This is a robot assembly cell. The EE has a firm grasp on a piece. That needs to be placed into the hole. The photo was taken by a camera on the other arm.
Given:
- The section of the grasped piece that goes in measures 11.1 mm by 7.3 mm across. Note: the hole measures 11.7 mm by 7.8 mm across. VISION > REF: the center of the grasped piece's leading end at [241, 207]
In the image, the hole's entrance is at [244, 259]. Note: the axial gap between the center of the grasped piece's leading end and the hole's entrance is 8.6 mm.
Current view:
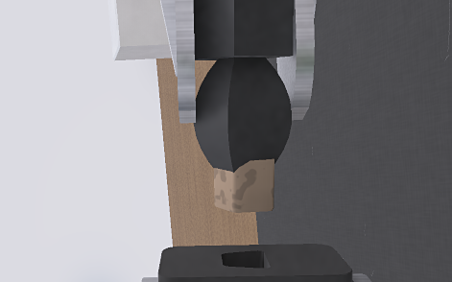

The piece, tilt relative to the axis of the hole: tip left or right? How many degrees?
0°
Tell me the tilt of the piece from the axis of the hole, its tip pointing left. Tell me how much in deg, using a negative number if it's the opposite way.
0
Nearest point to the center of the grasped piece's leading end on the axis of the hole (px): [244, 211]
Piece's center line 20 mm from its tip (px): [241, 92]
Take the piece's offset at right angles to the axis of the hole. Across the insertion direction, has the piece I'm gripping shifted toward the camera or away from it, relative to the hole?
It has shifted away from the camera.
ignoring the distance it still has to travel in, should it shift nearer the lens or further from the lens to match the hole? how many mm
nearer the lens, 3.2 mm
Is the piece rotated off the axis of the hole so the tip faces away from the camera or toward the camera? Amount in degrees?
0°
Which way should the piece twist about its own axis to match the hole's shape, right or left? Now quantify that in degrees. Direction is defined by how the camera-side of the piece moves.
26° left
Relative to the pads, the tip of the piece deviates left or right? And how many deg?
1° left
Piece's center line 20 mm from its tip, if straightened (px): [240, 92]
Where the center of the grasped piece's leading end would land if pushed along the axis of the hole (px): [241, 254]
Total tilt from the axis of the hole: 0°
